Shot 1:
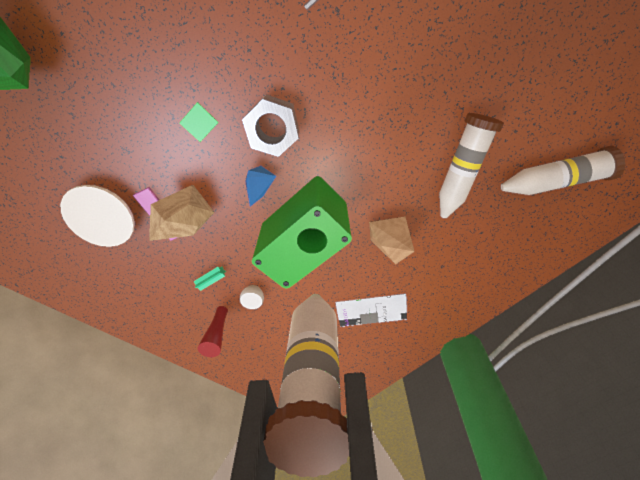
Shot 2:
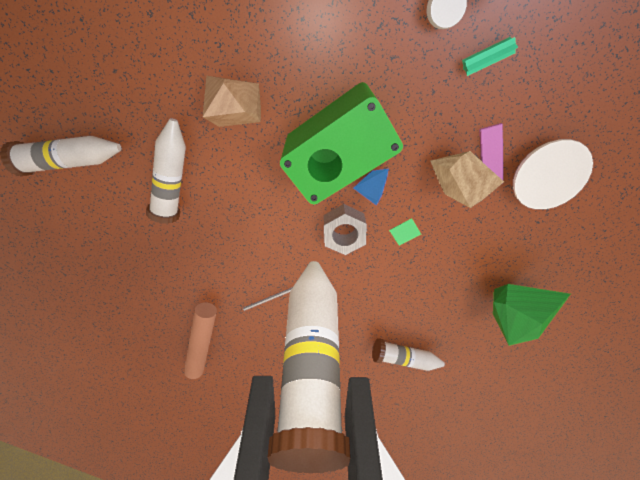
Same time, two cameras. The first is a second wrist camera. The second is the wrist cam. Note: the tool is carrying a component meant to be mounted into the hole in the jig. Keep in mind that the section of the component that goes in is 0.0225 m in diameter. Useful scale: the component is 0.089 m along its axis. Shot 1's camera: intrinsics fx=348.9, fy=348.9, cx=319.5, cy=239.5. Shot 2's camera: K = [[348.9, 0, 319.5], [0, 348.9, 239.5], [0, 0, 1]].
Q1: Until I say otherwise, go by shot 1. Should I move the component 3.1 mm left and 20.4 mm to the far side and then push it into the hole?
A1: No. Swing the component's back end 10 degrees to the far side, pivoting on its tip. Then make that move, and slide it straight in.
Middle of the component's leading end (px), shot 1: [315, 298]
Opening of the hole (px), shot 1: [312, 241]
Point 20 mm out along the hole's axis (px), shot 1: [311, 255]
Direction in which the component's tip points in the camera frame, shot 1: [0.02, -0.38, 0.92]
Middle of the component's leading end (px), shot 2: [314, 264]
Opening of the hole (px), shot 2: [325, 166]
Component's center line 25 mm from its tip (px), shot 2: [313, 304]
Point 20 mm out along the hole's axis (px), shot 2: [325, 177]
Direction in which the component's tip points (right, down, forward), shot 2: [0.01, -0.68, 0.73]
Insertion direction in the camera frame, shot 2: [0.00, -0.54, 0.84]
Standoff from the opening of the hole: 89.1 mm
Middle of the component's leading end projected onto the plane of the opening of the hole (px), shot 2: [315, 191]
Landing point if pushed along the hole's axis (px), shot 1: [316, 218]
